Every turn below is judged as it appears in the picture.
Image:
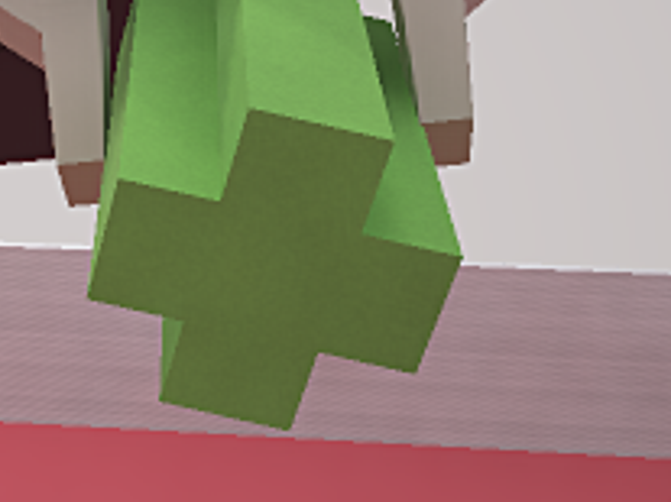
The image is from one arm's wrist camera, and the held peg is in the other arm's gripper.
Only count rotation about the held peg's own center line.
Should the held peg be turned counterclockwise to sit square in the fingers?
yes
